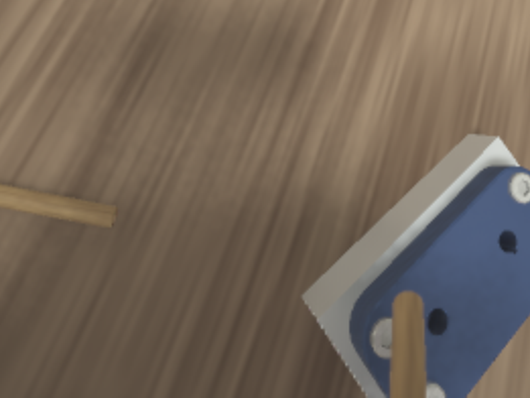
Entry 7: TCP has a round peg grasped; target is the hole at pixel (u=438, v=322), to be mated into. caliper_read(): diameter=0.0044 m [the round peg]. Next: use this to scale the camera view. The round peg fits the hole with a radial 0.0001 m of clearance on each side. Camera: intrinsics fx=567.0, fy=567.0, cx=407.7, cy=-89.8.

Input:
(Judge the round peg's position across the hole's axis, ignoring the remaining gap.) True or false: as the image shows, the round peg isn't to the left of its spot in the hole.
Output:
False

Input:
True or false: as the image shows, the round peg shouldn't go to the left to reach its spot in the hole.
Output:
True

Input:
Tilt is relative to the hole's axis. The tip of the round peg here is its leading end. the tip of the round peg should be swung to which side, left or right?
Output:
left

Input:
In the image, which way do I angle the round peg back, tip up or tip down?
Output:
Tip down

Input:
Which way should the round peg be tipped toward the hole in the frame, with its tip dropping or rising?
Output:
dropping

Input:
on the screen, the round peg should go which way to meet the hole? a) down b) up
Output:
a

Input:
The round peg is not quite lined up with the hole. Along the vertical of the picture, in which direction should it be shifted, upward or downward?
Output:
Downward

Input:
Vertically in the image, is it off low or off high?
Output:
High
